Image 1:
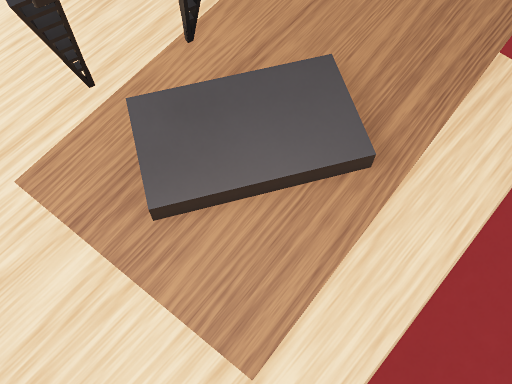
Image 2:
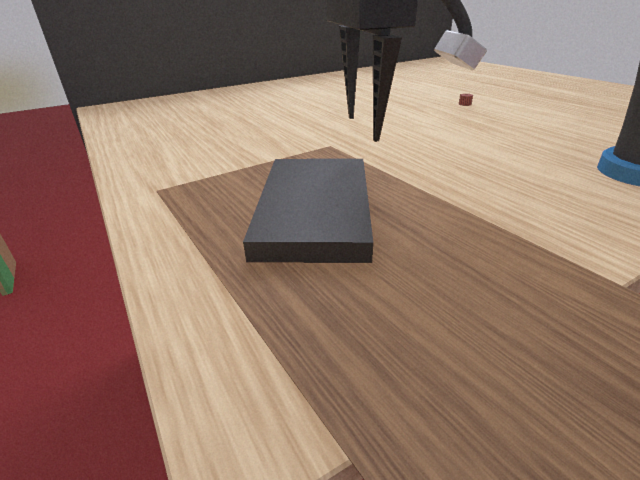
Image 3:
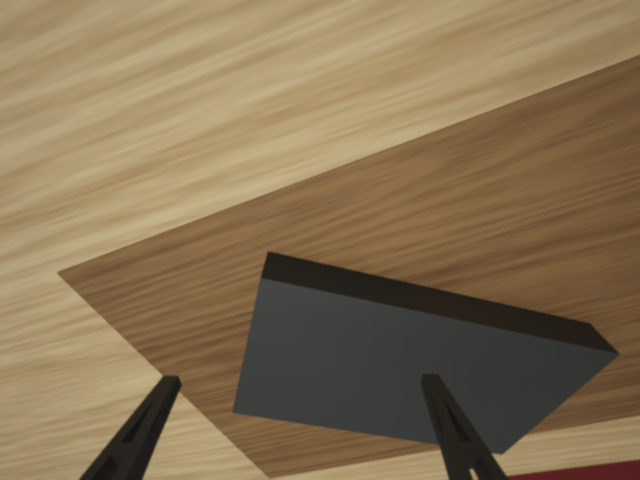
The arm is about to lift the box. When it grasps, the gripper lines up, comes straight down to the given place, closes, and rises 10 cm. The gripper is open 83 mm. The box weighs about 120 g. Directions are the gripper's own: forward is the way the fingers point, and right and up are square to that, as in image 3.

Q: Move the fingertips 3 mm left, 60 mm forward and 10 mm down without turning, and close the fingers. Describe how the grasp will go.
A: A finger hits the box on the way in.
